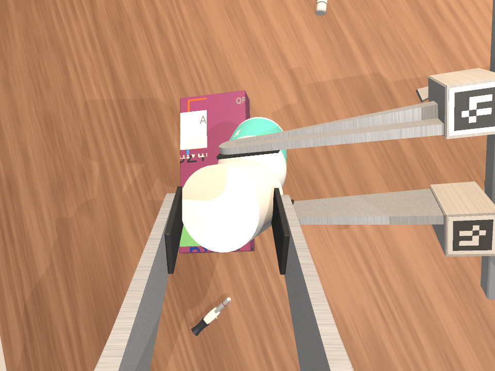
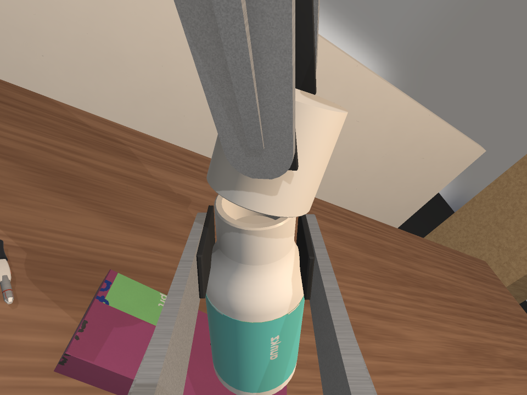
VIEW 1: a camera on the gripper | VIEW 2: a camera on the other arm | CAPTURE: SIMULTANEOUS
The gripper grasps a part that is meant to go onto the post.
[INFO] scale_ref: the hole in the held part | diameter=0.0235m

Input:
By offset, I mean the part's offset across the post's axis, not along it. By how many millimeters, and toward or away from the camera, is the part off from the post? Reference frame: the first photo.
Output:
2 mm toward the camera.
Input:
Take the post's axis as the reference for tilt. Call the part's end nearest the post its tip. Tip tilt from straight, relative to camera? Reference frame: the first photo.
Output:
9.8° away from the camera.
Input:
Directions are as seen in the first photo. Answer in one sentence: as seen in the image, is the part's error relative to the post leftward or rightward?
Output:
Its error is rightward.
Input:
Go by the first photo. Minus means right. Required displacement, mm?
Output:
2 mm
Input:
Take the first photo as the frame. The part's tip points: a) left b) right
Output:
b
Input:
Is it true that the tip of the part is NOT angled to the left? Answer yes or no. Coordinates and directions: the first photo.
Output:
yes
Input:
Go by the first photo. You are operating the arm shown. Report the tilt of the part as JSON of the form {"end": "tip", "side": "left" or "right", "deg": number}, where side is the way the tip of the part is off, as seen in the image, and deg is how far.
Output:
{"end": "tip", "side": "right", "deg": 19.0}
